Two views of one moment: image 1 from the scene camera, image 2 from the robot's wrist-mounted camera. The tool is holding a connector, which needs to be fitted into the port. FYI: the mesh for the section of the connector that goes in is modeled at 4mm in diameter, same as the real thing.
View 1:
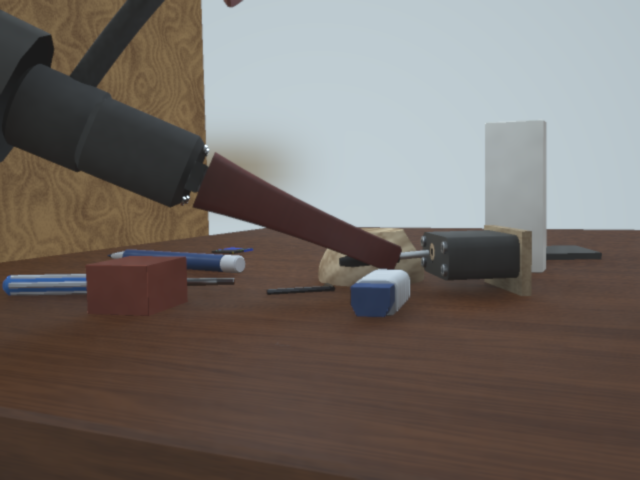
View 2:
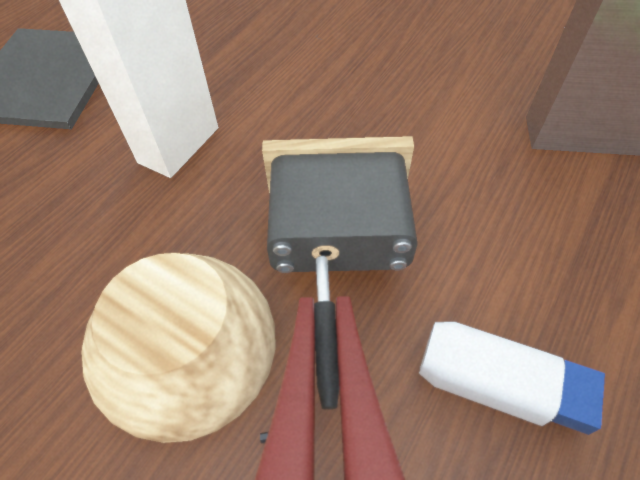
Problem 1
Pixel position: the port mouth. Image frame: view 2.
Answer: (325, 253)

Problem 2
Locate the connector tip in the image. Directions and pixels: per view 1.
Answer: (429, 253)

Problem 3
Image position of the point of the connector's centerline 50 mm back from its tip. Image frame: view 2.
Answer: (329, 403)

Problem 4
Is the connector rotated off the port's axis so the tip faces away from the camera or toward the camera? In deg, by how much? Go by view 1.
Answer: Away, 1°

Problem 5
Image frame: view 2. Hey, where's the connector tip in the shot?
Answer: (321, 257)

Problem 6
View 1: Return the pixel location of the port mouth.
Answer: (432, 251)

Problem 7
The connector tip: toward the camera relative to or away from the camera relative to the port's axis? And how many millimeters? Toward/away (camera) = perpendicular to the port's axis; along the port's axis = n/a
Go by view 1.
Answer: Away, 1.5 mm

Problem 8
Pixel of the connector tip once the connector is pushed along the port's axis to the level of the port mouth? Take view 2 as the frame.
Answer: (321, 254)

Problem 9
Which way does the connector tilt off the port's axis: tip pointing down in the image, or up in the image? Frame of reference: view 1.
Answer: Up

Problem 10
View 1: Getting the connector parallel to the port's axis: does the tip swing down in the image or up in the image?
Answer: Down

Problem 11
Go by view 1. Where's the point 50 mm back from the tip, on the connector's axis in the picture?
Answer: (341, 261)

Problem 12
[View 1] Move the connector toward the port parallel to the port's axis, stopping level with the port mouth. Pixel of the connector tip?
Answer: (431, 253)

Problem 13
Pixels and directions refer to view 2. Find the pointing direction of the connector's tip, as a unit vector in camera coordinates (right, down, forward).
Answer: [-0.04, -0.86, 0.51]

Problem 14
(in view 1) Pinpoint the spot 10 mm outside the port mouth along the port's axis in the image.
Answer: (414, 252)

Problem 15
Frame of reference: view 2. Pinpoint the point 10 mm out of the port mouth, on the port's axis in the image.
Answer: (326, 277)

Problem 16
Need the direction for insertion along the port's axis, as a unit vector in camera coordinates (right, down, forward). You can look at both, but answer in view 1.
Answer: [0.99, -0.03, 0.12]

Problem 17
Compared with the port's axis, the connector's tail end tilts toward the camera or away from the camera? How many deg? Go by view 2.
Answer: Away, 3°

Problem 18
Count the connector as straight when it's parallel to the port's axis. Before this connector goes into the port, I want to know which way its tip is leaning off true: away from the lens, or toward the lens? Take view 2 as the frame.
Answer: Toward the lens
